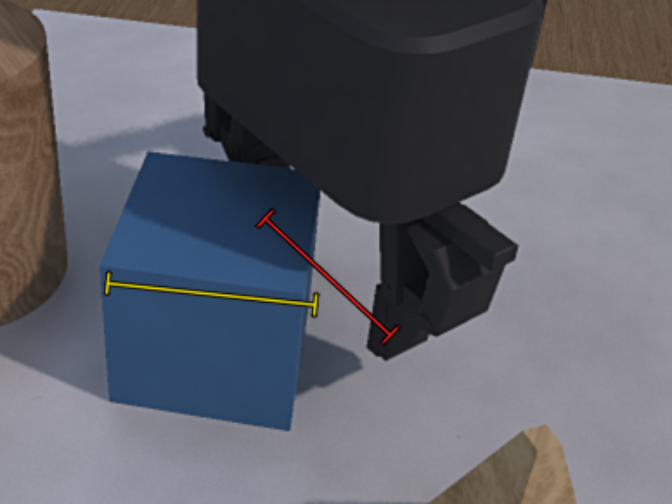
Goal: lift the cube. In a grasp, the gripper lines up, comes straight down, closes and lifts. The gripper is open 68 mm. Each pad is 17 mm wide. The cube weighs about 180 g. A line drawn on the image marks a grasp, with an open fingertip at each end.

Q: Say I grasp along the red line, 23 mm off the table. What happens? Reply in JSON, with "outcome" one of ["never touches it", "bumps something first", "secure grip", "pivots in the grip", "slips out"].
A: {"outcome": "slips out"}
